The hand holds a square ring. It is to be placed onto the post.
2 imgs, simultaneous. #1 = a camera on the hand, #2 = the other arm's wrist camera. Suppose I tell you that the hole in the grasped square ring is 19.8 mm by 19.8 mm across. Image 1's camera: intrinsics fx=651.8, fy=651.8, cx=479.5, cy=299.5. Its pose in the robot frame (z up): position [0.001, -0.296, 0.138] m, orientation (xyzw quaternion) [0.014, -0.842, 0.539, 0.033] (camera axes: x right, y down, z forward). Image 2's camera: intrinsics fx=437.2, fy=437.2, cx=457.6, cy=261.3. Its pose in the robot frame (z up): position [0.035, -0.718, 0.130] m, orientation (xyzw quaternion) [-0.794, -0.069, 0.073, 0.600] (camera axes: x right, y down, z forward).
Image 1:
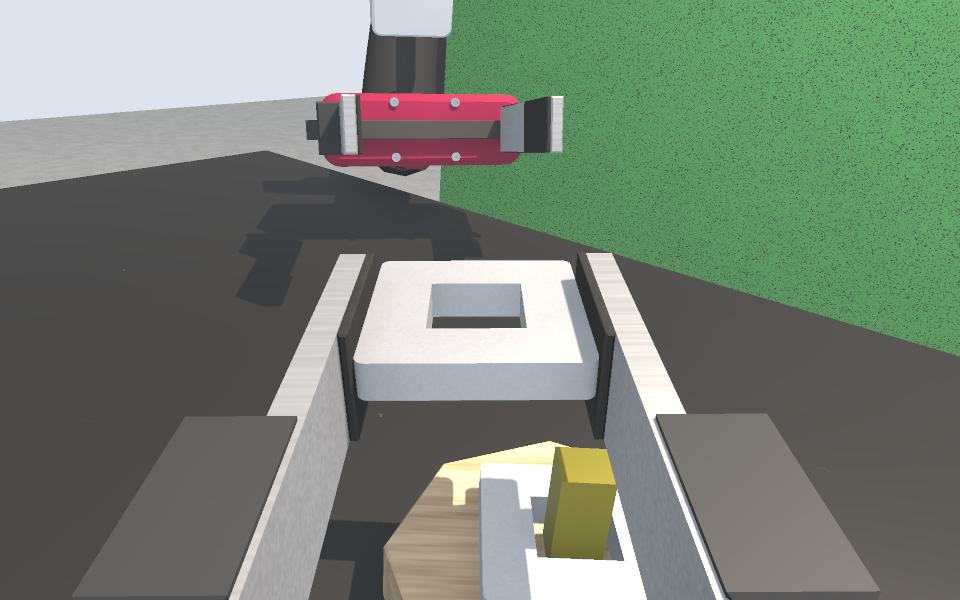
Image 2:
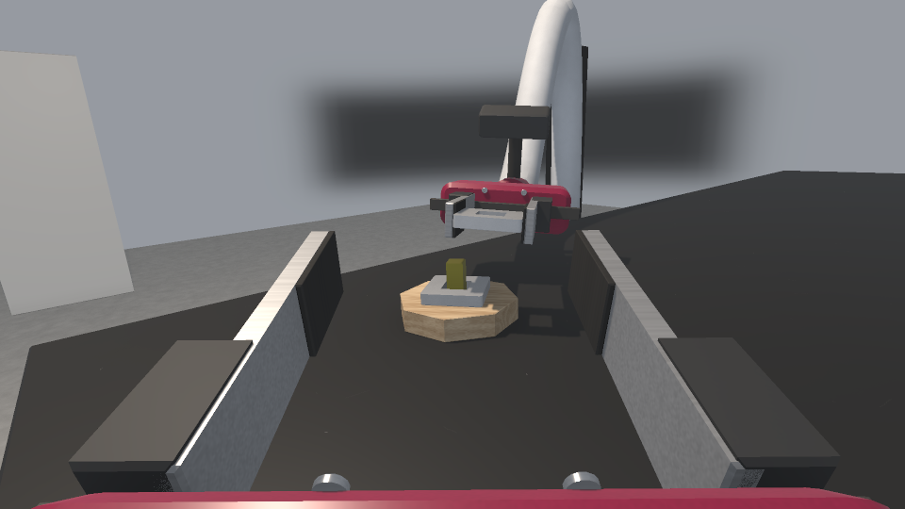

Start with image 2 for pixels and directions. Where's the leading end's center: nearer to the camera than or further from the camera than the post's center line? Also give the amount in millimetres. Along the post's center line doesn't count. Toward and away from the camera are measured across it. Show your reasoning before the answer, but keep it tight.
Image 2: leading end at [490, 225], post at [455, 261]
Image 1: leading end at [476, 338], post at [585, 464]
Let g be the gap along the axis, d the offset away from image 2's camera, and s the offset to the right in image 2
s ≈ 25.3 mm
In image 2 it looks 23.8 mm out along the axis: 0.96 g + 0.27 d - 0.01 s = 23.8
In image 1 it looks 21.1 mm out along the axis: 0.79 g - 0.55 d - 0.26 s = 21.1
Solving: g = 27.9 mm, d = -10.2 mm
Answer: nearer, 10.2 mm
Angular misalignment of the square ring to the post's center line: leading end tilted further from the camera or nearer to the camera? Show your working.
If it were straight, the square ring would be seen about 79° from end-on
It's seen about 81° from end-on
Its tail end leans 81 - 79 = 2° further from the camera, so its leading end points nearer to the camera
Answer: nearer
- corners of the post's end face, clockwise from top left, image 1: [555, 446], [607, 449], [618, 484], [561, 481]
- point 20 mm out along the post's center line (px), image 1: [598, 390]
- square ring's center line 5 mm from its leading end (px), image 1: [476, 318]
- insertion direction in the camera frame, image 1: [-0.07, 0.91, 0.42]
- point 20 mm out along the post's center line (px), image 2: [454, 234]
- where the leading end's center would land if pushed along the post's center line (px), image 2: [491, 263]
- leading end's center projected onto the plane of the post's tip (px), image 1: [468, 443]
